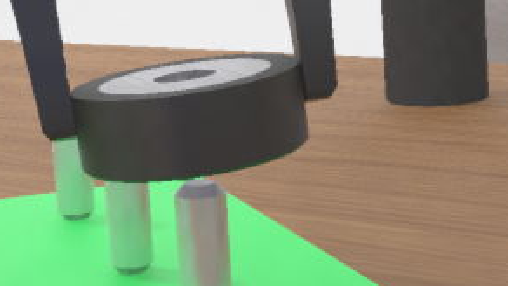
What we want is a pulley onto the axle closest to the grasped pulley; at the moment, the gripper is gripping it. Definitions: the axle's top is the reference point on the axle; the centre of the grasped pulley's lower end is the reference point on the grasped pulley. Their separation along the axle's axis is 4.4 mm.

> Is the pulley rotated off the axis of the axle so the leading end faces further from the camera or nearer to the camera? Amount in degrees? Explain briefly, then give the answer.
If it were straight, the pulley would be seen about 79° from end-on
It's seen about 79° from end-on
Its tail end leans 79 - 79 = 0°
Answer: 0°
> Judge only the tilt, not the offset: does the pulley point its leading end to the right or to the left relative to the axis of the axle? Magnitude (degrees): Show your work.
Leading end at [196, 154]
10 mm back along its center line: [188, 99]
If it were straight, that would be at [192, 98]
The difference has a component of 4.6 px to the left
At about 5.67 px/mm, that's 4.6 / 5.67 = 0.8 mm
Its tail end leans asin(0.8 / 10) = 5° that way, so its leading end points to the right
Answer: right, 5°
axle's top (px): [199, 182]
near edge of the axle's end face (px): [199, 185]
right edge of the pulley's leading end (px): [309, 138]
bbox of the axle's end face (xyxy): [183, 178, 215, 185]
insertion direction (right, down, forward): [0.06, 0.99, 0.15]
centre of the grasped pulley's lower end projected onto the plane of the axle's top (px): [197, 178]
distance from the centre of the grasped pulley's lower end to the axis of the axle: 3.0 mm
